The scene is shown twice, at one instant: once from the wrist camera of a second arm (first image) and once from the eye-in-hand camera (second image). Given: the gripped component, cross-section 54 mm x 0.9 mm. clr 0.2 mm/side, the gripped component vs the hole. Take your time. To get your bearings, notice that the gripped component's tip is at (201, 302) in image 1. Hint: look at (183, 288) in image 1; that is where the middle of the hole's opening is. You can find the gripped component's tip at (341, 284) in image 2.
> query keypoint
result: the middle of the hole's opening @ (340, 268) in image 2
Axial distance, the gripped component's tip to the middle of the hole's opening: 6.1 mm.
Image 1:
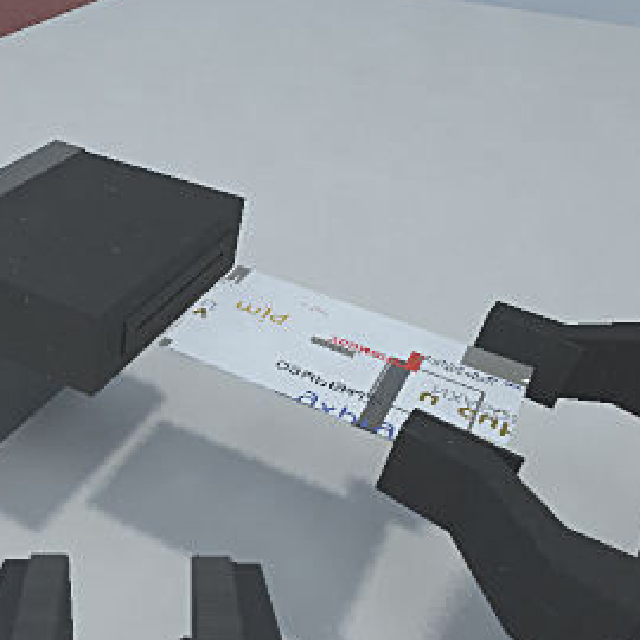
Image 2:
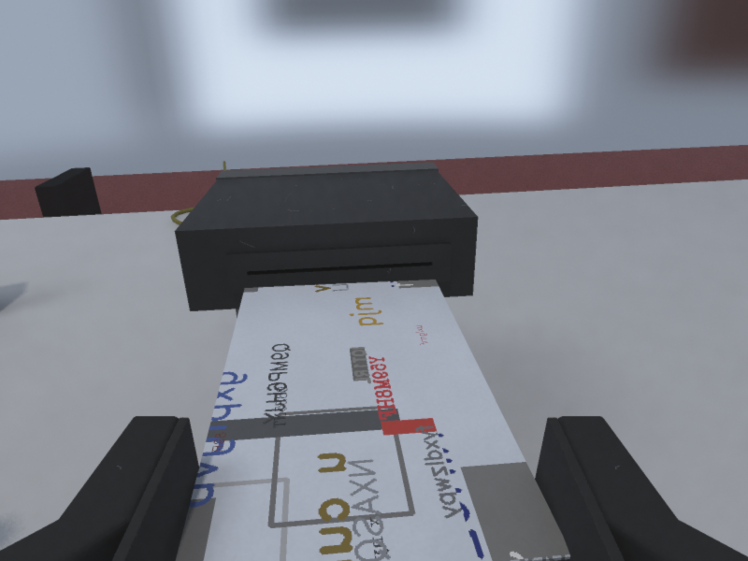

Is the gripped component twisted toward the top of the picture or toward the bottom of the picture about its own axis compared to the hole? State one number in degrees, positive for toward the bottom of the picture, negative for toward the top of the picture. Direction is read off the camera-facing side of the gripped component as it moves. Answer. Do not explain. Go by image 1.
-1
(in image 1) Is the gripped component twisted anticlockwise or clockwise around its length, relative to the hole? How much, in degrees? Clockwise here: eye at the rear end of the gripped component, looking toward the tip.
Clockwise, 1°
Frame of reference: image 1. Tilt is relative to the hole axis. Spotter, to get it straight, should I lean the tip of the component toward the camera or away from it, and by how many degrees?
Away from the camera, 2°
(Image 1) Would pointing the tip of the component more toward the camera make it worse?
Yes
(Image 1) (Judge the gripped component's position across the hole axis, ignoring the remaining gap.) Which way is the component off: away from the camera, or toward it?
away
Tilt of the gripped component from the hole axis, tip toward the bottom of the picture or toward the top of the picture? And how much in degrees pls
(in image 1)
Up, 1°
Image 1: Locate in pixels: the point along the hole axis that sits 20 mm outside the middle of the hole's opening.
(246, 311)
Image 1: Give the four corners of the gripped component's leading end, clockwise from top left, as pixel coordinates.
(160, 340), (236, 266), (236, 269), (160, 343)
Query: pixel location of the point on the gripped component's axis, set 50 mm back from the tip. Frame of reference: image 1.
(371, 366)
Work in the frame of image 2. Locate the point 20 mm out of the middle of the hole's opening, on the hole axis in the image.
(342, 299)
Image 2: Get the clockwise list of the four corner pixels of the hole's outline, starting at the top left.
(250, 271), (428, 262), (428, 265), (251, 275)
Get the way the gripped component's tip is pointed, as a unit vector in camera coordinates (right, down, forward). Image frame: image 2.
[-0.10, -0.43, 0.90]
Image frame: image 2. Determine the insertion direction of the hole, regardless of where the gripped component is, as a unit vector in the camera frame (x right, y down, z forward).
[-0.07, -0.40, 0.91]
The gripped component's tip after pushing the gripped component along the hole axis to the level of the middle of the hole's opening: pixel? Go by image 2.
(341, 276)
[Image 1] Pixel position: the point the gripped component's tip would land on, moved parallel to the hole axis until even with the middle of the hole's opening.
(182, 295)
